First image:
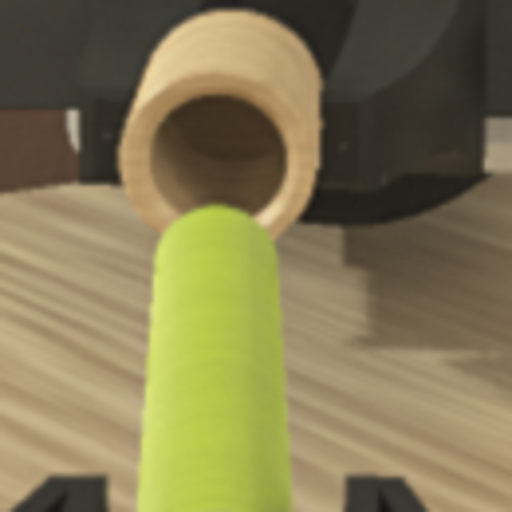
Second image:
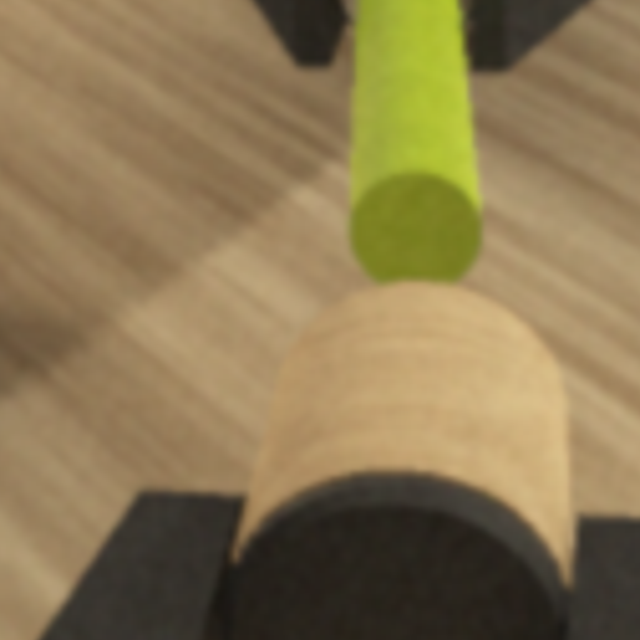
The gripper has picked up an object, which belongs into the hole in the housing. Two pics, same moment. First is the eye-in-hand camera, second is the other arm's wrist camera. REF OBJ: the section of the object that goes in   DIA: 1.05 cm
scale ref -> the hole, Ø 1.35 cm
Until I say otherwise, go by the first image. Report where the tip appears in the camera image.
(216, 264)

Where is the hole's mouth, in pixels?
(217, 163)

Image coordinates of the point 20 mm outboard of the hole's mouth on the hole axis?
(201, 231)

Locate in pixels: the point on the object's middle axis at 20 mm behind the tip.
(216, 351)

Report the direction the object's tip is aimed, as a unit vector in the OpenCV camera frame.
[-0.08, -0.31, 0.95]

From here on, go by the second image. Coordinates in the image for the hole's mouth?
(421, 412)

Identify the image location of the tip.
(415, 234)

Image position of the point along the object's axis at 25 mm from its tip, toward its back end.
(411, 119)

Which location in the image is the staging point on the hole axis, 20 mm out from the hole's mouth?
(436, 279)

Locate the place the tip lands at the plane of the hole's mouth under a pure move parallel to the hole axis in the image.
(391, 413)

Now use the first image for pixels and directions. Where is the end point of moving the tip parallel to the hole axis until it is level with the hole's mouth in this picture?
(237, 165)

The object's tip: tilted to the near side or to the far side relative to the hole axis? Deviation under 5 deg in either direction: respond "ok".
ok

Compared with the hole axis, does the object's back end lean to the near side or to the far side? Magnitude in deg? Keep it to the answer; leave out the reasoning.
1 deg to the near side

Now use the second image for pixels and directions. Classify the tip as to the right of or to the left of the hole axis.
left

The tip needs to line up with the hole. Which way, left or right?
right
